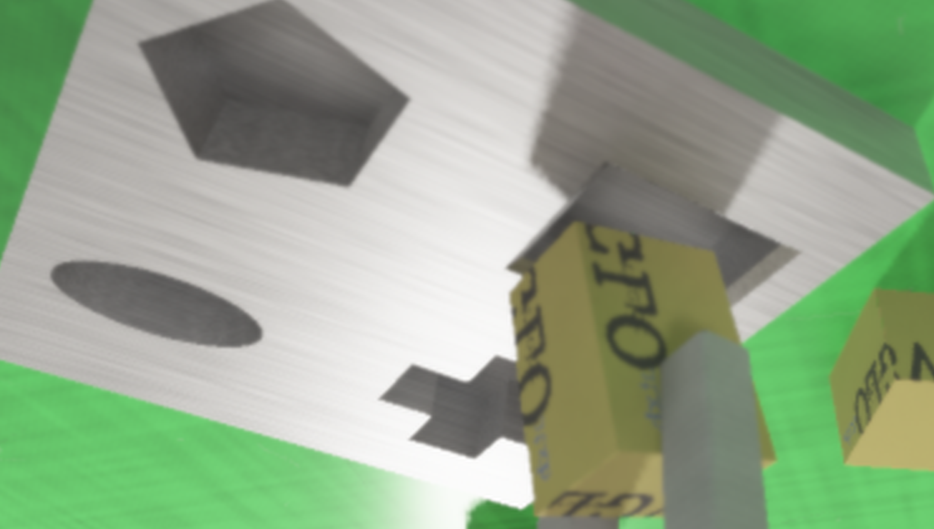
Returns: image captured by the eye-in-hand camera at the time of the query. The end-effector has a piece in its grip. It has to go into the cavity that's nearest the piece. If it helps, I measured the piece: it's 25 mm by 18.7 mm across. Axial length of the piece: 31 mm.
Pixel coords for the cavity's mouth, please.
(651, 260)

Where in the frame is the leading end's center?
(612, 270)

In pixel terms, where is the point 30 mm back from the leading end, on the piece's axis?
(655, 476)

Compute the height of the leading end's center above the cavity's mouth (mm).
5.0 mm

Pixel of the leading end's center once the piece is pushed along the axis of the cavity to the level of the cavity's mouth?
(612, 243)

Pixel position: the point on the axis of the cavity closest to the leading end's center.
(651, 287)

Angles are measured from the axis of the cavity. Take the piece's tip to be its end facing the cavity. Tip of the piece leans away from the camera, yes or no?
No

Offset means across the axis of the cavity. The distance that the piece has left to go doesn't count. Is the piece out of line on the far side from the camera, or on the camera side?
On the camera side, 4.1 mm.

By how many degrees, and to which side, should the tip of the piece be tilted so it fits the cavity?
12° to the right

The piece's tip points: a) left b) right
a
